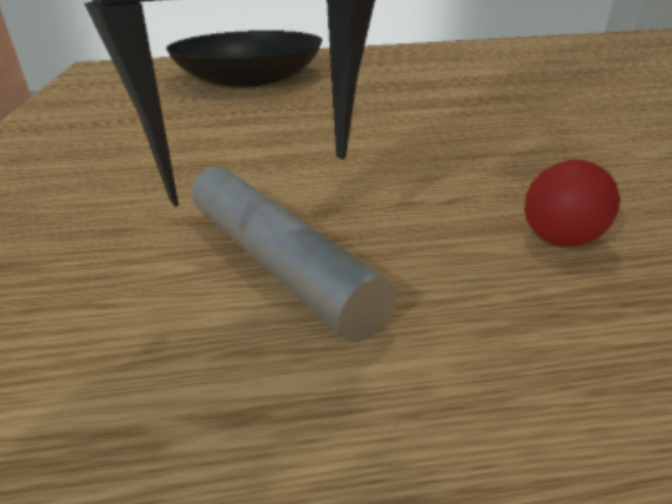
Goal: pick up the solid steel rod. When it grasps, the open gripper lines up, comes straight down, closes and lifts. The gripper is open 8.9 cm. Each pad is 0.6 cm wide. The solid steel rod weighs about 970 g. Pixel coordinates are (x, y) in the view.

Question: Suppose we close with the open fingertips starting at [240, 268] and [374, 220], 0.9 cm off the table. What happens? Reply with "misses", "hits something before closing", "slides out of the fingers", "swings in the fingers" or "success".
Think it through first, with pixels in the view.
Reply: Way in: clear.
The fingers overlap it by 2.3 cm from their tips.
Width at the pads: 3.1 cm
Once gripped, the pads press on it head-on.
Weight: about 970 g
Center of mass: [276, 238], 0.5 cm horizontally from the middle of where it's gripped
The pads can hold that.
Answer: success
